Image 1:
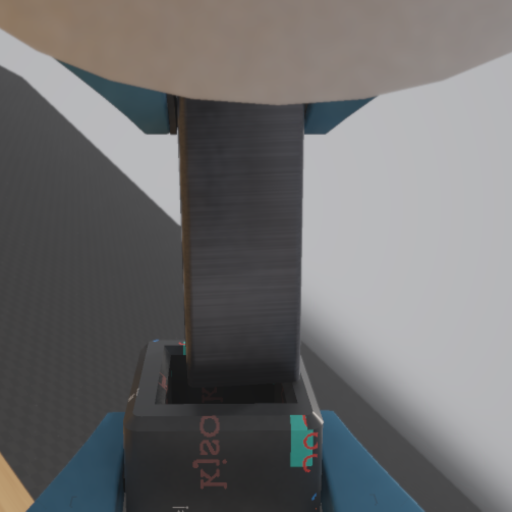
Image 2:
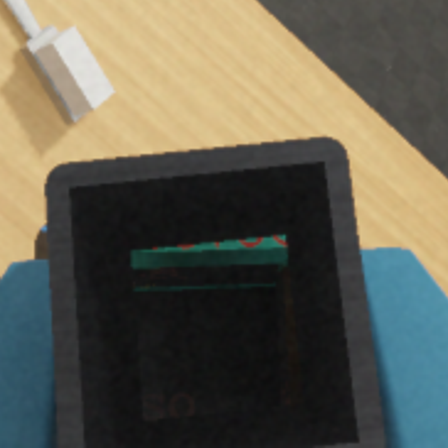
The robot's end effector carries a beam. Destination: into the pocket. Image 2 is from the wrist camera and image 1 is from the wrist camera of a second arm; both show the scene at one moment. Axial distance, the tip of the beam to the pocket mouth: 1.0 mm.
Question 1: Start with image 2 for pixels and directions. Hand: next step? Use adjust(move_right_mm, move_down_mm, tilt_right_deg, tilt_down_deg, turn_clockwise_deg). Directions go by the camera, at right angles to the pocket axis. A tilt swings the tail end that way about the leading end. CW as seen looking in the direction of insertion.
adjust(-2.7, 4.1, 1, -4, 4)
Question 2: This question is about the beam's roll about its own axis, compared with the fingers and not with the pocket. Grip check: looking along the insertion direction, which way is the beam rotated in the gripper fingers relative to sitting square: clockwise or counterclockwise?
Counterclockwise
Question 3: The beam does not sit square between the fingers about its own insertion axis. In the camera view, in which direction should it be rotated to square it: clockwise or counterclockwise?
Clockwise
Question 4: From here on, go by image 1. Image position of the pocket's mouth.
(224, 371)
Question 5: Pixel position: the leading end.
(238, 356)
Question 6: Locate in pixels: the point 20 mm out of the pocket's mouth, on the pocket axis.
(224, 267)
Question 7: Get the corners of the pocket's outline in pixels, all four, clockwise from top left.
(170, 348), (274, 347), (288, 399), (163, 399)
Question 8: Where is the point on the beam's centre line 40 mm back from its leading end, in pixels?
(236, 149)
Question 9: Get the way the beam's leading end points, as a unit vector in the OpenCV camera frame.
[0.02, 0.96, 0.27]
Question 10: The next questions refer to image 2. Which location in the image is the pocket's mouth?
(190, 368)
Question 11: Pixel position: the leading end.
(216, 326)
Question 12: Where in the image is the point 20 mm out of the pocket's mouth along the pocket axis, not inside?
(189, 353)
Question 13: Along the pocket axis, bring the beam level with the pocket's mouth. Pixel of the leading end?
(215, 326)
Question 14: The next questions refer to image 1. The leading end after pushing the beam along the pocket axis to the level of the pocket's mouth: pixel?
(238, 361)
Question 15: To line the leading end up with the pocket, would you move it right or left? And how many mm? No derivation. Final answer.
Left, 2.7 mm
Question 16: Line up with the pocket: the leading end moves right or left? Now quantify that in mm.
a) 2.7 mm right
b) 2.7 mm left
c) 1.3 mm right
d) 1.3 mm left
b
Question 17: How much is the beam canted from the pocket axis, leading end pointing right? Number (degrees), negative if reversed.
+1
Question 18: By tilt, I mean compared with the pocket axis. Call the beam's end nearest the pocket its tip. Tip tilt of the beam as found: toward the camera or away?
As found, the tip is tilted 4° away from the camera.
